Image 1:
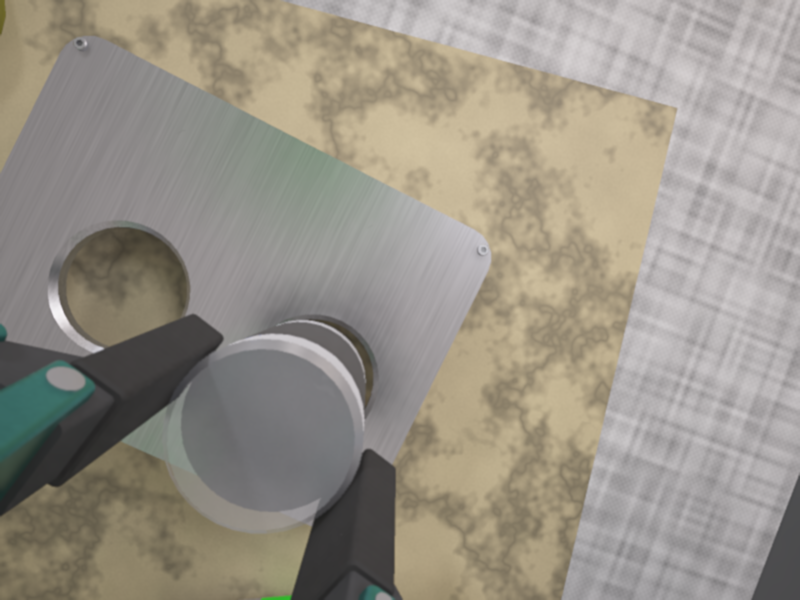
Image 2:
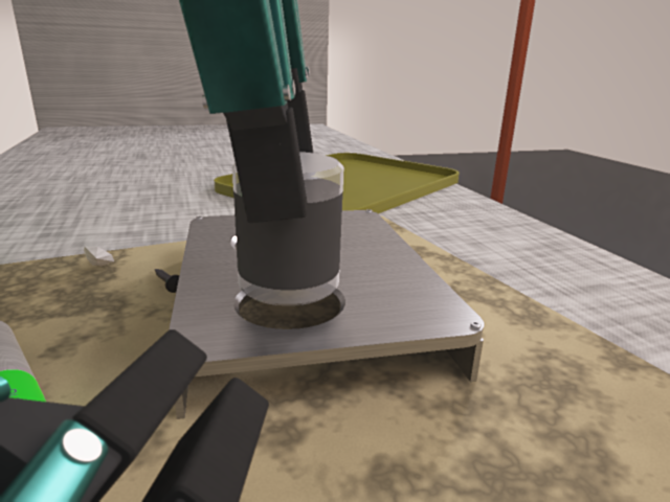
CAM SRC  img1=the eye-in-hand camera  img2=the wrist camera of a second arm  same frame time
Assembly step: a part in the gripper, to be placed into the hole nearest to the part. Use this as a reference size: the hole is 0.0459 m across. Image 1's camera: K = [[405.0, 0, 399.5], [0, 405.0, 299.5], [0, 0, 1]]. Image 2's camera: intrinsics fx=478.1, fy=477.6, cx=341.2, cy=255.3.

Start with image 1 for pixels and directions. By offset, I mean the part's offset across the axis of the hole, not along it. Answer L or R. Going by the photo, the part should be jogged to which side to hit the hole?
R
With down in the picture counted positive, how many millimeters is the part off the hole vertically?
-1.1 mm
